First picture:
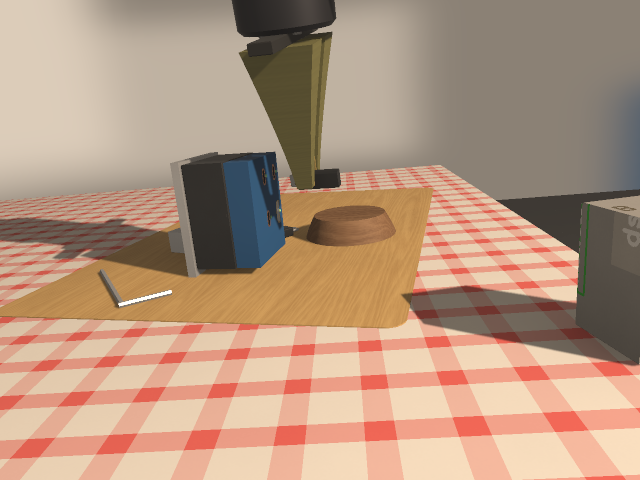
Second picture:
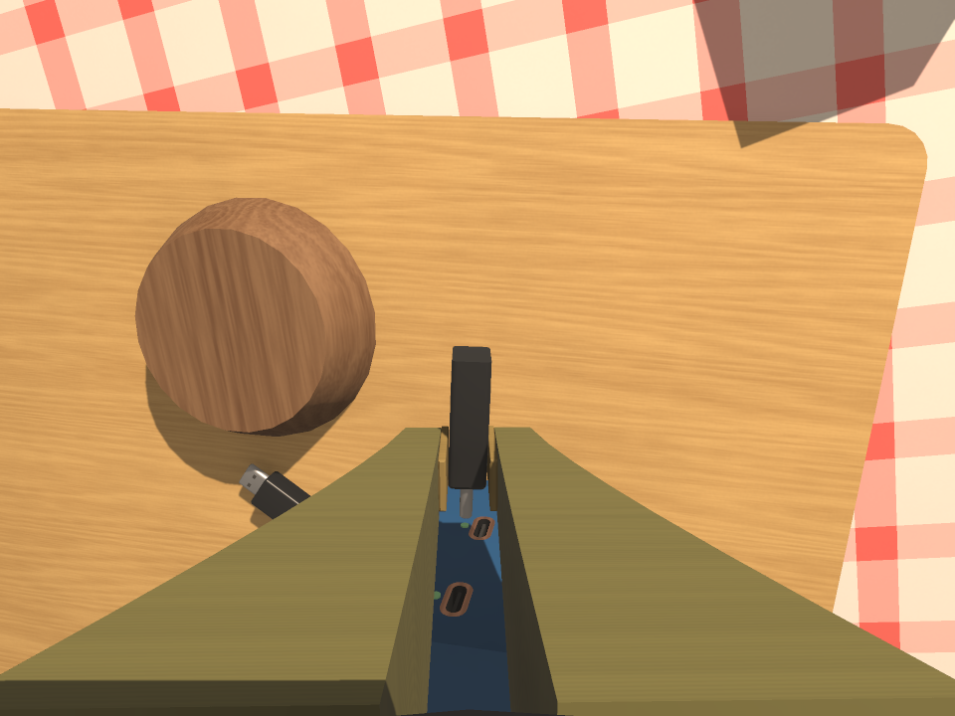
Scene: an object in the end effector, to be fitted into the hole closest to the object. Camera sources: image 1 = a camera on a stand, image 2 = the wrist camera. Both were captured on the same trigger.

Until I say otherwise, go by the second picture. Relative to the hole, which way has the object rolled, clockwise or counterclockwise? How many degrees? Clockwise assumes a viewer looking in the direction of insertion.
counterclockwise, 12°
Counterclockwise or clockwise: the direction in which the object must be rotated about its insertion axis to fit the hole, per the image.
clockwise
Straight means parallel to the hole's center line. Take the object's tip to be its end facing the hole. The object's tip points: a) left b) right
a
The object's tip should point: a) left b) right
b
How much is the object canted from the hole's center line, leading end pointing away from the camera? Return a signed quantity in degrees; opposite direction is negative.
1
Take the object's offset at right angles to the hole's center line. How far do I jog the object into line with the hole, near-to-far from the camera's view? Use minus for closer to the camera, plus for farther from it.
-3 mm
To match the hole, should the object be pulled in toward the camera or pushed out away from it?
Pulled in
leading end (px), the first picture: x=290, y=180
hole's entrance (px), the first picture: x=263, y=176
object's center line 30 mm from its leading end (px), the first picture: x=335, y=178
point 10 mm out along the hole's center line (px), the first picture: x=278, y=176
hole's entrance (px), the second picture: x=456, y=598
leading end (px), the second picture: x=465, y=508
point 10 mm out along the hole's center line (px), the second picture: x=456, y=555
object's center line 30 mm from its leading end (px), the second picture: x=471, y=365
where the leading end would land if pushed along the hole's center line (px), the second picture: x=465, y=588
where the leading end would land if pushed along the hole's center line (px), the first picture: x=264, y=182
